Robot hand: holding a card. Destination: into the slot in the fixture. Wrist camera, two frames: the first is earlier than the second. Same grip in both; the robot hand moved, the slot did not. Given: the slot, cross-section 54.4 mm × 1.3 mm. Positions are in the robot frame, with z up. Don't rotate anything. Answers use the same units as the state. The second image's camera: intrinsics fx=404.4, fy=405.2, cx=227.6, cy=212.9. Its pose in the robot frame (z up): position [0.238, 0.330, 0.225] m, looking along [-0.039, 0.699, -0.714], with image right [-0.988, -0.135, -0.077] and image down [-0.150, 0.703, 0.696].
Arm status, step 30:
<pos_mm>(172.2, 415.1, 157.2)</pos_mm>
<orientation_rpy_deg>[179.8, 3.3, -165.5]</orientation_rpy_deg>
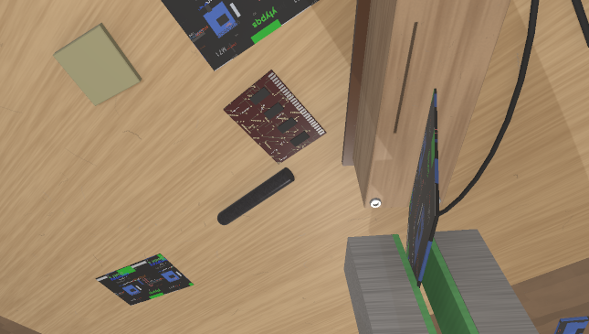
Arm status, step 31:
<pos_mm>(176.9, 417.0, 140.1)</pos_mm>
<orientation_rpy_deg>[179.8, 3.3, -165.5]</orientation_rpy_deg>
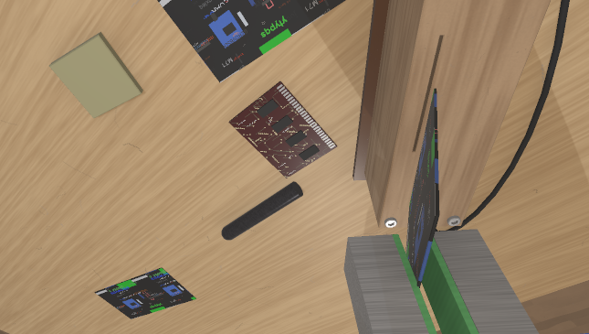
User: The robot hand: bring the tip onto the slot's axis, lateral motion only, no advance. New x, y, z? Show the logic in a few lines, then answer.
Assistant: Now at (176.9, 417.0, 140.1)
Move by (-0.3, -14.1, 0.0)
x: 176.9 - 0.3 = 176.6
y: 417.0 - 14.1 = 402.9
z: 140.1 + 0.0 = 140.1
Final answer: (176.6, 402.9, 140.1)
